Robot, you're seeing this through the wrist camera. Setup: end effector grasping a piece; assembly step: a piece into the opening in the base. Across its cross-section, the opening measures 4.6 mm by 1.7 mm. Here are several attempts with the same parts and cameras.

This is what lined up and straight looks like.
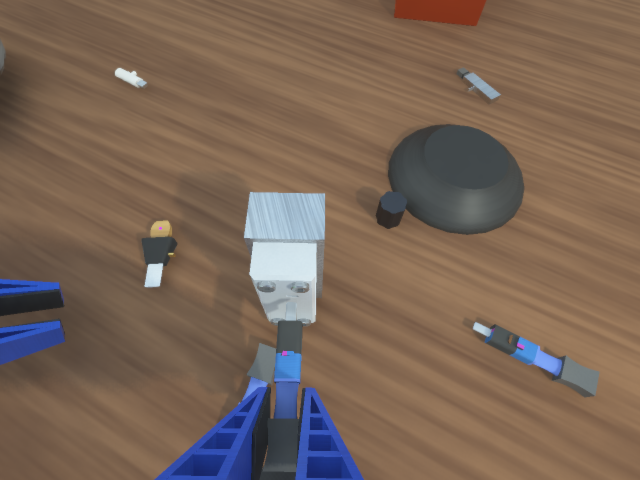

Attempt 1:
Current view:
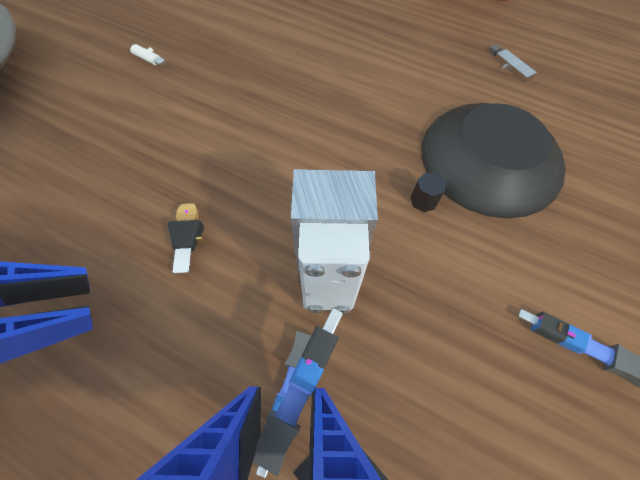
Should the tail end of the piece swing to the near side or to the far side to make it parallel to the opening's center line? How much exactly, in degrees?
12 deg to the near side
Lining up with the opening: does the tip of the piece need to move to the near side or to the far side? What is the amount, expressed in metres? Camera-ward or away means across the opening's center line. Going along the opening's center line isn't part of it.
0.0019 m to the near side
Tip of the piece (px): (337, 310)
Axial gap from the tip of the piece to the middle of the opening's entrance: 0.0103 m

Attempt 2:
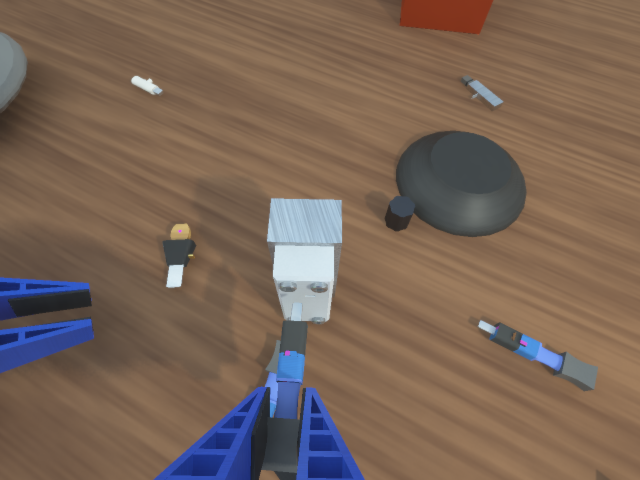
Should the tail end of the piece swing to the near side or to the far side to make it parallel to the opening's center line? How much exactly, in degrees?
0 deg
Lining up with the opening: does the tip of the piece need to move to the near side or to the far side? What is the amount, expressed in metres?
0.0086 m to the far side
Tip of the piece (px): (297, 303)
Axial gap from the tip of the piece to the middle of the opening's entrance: 0.0061 m

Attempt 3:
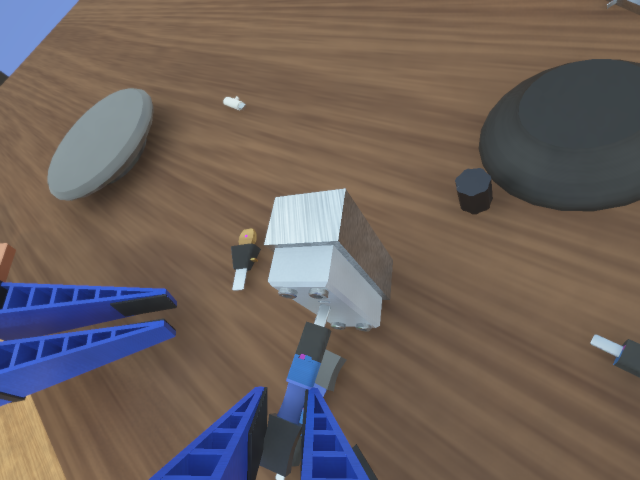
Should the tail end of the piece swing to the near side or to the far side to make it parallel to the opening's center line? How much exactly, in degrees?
5 deg to the near side
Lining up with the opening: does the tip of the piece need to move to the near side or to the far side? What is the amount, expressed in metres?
0.0015 m to the near side
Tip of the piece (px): (326, 305)
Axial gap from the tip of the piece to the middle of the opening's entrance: 0.0008 m

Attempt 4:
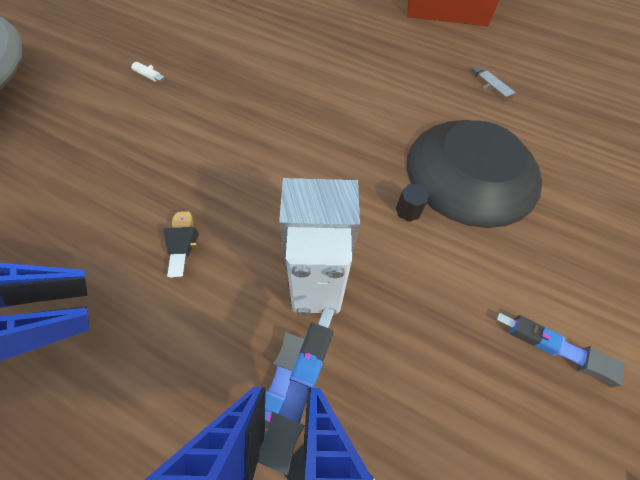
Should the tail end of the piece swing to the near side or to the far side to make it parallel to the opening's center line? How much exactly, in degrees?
0 deg
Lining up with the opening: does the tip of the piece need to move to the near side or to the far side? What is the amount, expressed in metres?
0.0033 m to the near side
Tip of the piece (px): (329, 309)
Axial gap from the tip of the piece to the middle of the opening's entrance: 0.0094 m

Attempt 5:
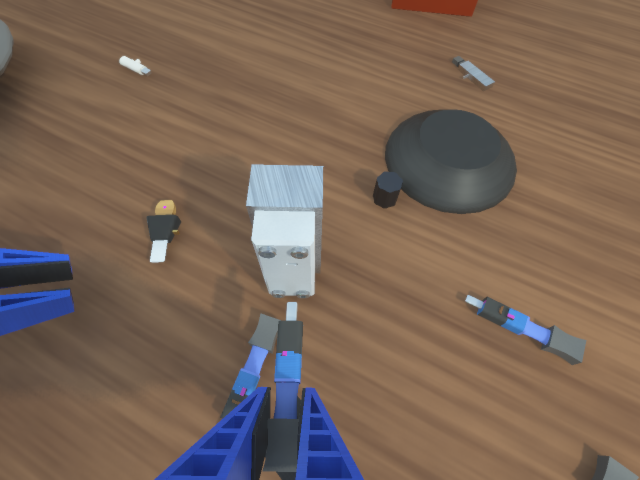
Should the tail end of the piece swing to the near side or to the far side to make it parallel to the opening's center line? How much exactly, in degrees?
0 deg
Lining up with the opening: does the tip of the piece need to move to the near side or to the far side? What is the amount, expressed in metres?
0.0008 m to the far side
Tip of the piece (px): (292, 302)
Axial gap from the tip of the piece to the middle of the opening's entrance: 0.0165 m

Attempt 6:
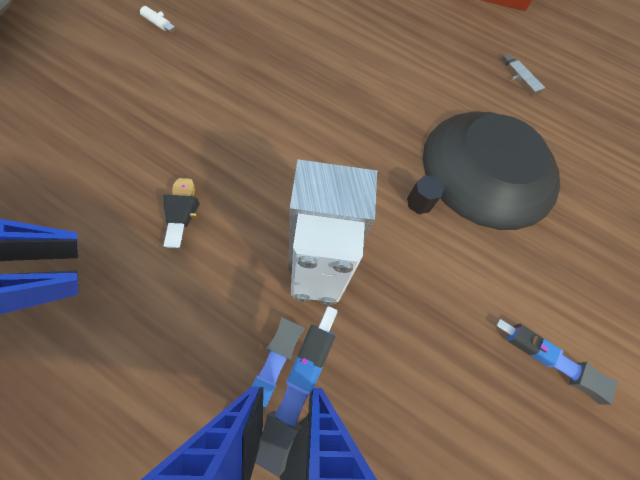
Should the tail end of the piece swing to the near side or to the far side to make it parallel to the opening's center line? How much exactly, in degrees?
13 deg to the near side
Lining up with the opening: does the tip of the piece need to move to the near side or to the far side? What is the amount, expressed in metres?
0.0011 m to the far side
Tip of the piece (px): (332, 308)
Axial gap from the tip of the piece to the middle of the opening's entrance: 0.0127 m
